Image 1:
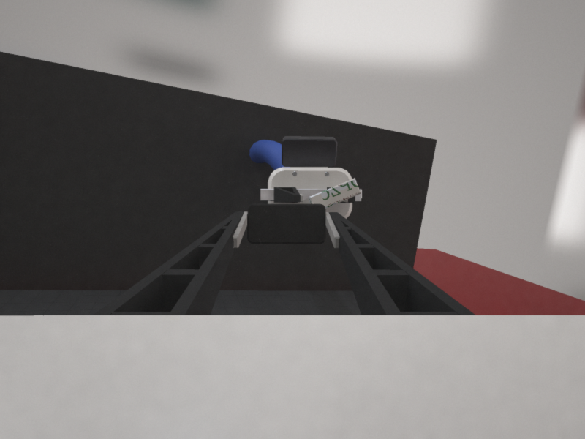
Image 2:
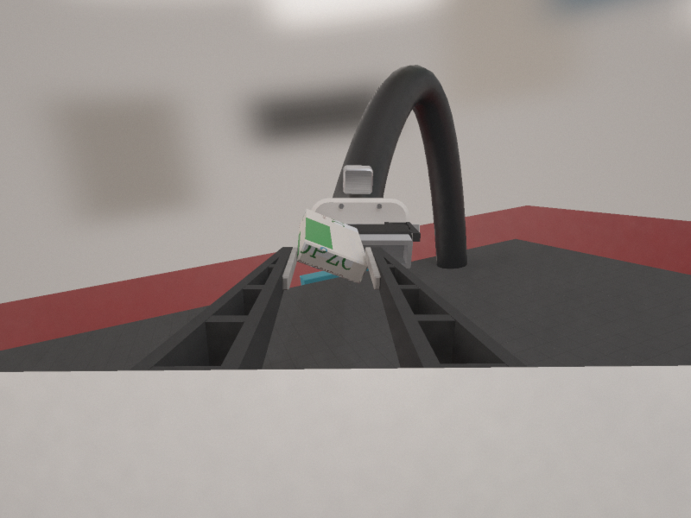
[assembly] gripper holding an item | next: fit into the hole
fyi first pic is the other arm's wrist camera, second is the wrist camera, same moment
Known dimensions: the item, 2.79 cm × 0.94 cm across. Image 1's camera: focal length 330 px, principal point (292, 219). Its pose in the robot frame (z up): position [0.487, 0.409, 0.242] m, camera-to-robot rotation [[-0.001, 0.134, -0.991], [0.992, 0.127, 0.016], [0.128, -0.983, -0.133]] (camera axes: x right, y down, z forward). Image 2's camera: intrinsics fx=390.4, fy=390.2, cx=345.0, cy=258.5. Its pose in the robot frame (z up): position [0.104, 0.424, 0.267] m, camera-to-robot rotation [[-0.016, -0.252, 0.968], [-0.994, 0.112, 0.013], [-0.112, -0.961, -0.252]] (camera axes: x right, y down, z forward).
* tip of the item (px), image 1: (335, 195)
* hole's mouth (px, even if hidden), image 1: (286, 223)
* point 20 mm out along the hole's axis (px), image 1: (286, 223)
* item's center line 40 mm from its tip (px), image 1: (323, 200)
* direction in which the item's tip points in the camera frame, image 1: [0.07, -0.01, -1.00]
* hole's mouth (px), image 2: (379, 254)
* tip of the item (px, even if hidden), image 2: (328, 226)
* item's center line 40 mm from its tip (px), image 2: (332, 256)
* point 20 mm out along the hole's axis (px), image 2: (384, 270)
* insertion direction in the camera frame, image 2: [-0.03, -0.39, 0.92]
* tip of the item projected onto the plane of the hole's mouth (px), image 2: (328, 225)
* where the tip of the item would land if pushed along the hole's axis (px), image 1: (335, 194)
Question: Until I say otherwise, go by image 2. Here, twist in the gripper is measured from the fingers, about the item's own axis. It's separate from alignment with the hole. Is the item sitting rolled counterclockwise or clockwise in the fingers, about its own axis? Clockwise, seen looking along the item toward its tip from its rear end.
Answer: clockwise
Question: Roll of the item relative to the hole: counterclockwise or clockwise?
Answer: clockwise
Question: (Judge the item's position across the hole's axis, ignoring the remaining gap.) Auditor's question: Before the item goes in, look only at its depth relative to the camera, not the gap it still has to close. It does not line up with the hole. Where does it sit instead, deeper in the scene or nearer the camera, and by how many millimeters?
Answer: Nearer the camera, 20 mm
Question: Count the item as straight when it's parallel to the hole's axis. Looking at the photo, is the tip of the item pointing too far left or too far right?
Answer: It's pointing too far left.
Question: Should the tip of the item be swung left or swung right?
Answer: It should be swung right.
